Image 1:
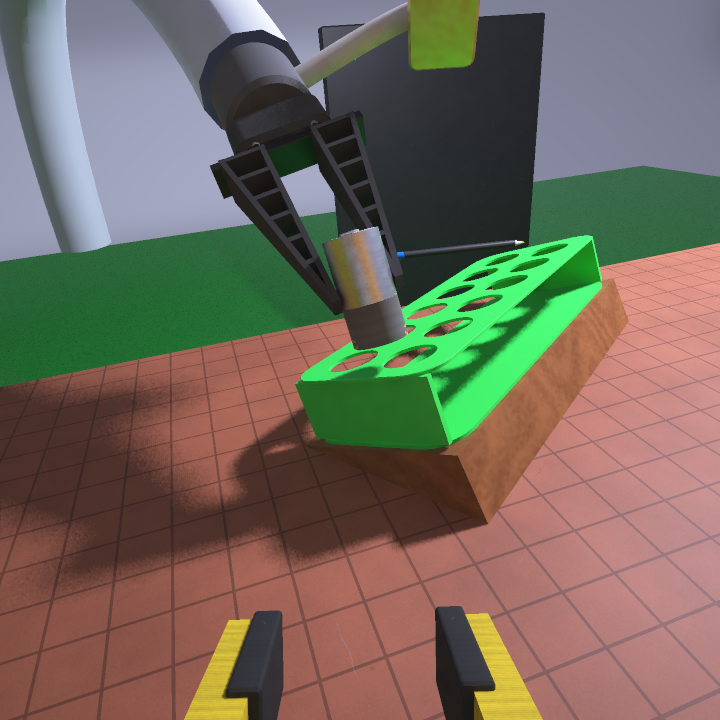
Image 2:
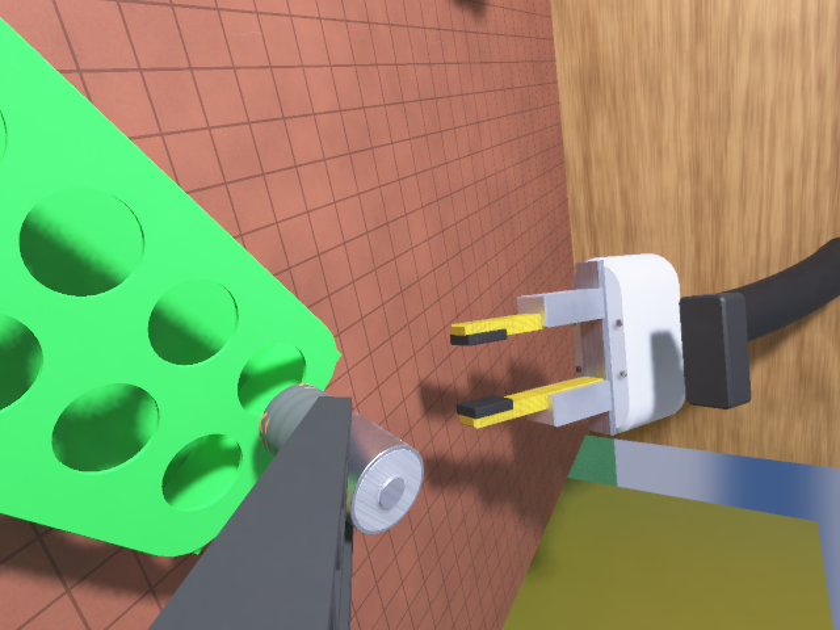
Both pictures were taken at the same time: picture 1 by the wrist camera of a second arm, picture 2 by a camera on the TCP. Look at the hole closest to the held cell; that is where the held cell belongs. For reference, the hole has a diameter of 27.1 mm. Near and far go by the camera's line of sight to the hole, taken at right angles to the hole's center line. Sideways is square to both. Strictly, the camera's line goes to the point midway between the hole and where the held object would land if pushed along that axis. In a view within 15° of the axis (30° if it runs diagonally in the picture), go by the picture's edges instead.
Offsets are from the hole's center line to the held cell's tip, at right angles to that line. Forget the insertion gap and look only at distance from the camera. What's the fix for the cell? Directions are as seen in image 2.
Move it toward the camera.
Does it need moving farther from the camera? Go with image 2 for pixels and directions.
No.
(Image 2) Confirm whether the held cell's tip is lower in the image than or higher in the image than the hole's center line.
lower
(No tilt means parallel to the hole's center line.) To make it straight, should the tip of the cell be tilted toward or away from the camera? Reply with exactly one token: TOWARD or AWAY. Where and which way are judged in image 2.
TOWARD
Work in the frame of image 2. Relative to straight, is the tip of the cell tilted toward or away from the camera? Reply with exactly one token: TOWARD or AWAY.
AWAY
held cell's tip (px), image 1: (381, 341)
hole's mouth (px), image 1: (409, 355)
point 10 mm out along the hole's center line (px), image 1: (403, 336)
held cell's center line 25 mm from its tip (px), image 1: (365, 289)
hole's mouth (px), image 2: (273, 380)
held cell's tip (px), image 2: (294, 419)
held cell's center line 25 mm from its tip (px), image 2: (337, 451)
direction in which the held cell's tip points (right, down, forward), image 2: [-0.67, -0.25, 0.69]
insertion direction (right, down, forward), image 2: [-0.71, -0.29, 0.64]
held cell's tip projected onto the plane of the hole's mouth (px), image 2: (275, 406)
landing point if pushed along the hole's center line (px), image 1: (388, 363)
